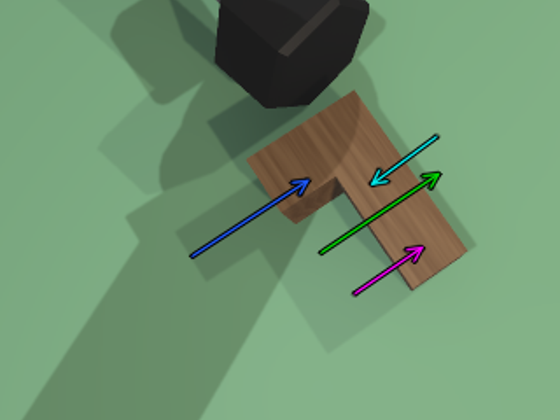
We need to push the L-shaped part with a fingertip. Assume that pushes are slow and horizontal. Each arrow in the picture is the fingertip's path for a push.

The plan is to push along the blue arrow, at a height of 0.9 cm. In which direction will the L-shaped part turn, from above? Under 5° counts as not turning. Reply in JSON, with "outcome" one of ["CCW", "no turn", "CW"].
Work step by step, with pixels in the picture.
The push goes from [192, 256] to [307, 180].
In the picture, it goes mostly right.
The center of mass is at [362, 190].
The push's line passes above the center of mass.
Pushing right, above the center of mass, turns it clockwise.
Answer: {"outcome": "CW"}
